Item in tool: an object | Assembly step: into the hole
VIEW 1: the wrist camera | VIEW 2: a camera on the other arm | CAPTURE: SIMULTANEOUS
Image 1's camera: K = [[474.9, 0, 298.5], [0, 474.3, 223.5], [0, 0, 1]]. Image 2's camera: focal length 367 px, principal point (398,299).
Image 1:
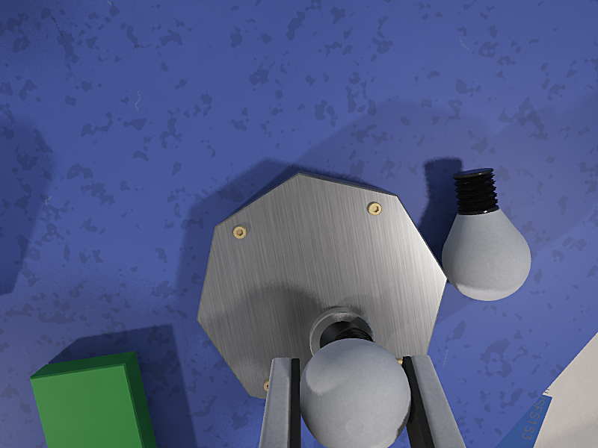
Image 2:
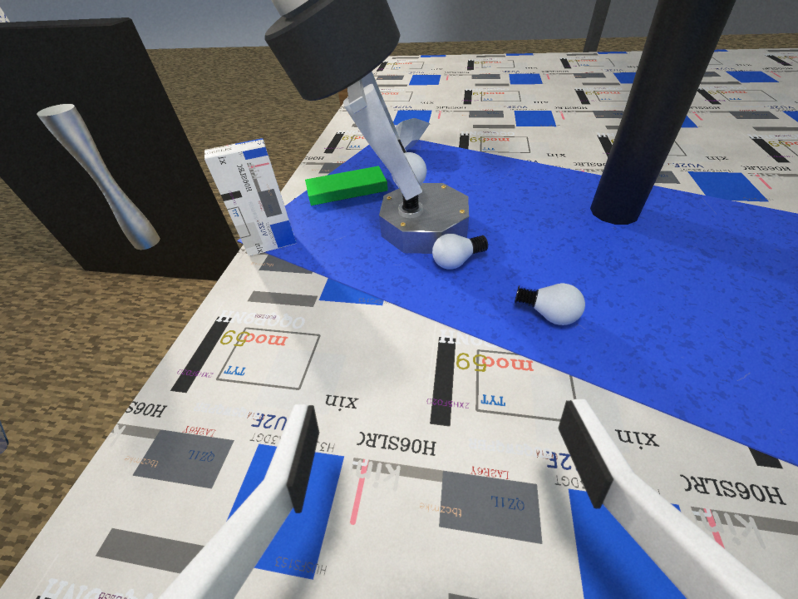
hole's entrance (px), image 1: (342,343)
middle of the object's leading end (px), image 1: (353,346)
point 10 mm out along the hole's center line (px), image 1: (345,356)
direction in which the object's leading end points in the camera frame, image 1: [0.11, -0.16, 0.98]
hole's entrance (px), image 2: (410,206)
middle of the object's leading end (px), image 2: (411,206)
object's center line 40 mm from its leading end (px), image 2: (408,161)
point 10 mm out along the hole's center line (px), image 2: (410,196)
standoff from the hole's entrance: 3 mm
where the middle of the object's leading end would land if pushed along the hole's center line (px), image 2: (411,208)
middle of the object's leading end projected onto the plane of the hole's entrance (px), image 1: (352,343)

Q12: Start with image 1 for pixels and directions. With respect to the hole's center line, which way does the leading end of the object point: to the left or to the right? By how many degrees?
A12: right, 6°

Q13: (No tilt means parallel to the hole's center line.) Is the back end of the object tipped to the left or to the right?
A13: left
